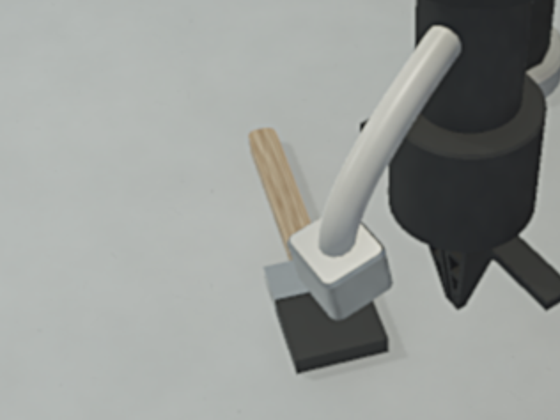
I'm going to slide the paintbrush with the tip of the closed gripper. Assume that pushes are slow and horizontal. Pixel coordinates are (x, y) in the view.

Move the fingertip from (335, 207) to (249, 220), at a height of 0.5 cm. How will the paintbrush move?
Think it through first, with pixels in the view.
In the view, it goes mostly left.
The center of mass is at (308, 264).
The push's line passes above the center of mass.
Pushing left, above the center of mass, turns it counterclockwise.
Answer: It slides, and turns counterclockwise by about 25° (seen from above).
